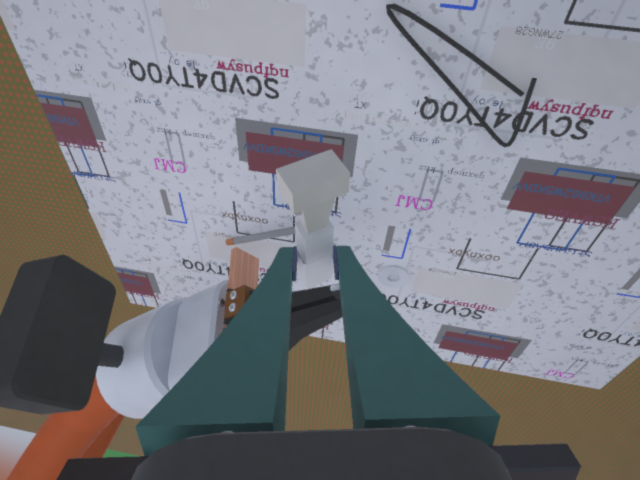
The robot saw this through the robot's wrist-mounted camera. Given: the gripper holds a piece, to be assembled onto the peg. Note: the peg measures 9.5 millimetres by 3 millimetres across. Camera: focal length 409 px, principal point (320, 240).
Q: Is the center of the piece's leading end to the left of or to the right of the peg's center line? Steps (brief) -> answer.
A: Leading end at (315, 278), peg at (339, 286)
Gap along the axis ≈ 12.7 mm
Pushed straight on, it lands at (323, 288)
Its miss has a component of 16.5 px to the left
Scale that way ≈ 1.96 px/mm
Offset = 16.5 / 1.96 = 8.4 mm
Answer: left
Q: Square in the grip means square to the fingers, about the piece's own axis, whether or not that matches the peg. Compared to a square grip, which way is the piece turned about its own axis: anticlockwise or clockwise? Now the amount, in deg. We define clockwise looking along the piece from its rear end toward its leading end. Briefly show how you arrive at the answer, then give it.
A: Across its leading end, its midline runs from (302, 284) to (328, 272)
Square in the fingers, that would run from (300, 278) to (330, 277)
So it's rolled about 26° anticlockwise
Answer: anticlockwise, 26°
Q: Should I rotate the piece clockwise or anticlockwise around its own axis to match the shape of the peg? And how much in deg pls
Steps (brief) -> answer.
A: Across its leading end, its midline runs from (302, 284) to (328, 272)
Matched to the peg, that would run from (300, 278) to (330, 277)
So it's rolled about 26° anticlockwise
Answer: clockwise, 26°
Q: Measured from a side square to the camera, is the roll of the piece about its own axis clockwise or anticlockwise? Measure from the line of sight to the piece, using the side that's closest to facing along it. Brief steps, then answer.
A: Across its leading end, its midline runs from (302, 284) to (328, 272)
Square to the camera, that would run from (300, 278) to (330, 277)
So it's rolled about 26° anticlockwise
Answer: anticlockwise
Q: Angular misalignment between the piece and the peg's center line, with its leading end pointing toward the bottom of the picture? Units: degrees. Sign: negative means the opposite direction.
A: +5
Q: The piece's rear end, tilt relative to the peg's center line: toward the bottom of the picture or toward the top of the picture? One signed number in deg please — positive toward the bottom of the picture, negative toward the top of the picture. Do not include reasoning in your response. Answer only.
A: -5
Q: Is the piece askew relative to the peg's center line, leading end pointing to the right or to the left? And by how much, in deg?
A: left, 17°
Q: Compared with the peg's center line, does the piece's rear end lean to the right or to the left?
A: right
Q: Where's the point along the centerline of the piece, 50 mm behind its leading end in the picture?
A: (313, 209)
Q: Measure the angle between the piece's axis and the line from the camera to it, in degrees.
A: 31°
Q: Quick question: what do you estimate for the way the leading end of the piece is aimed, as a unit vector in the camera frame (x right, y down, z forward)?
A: [0.00, 0.59, 0.81]
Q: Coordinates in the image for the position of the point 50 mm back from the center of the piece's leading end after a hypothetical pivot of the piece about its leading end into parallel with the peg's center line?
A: (275, 221)
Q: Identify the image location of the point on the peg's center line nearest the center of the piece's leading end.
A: (332, 275)
